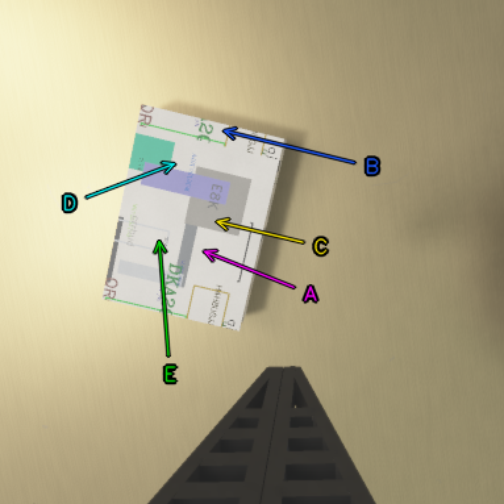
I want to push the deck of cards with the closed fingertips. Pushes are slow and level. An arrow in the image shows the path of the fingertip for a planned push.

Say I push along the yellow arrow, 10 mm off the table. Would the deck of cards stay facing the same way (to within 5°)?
Yes
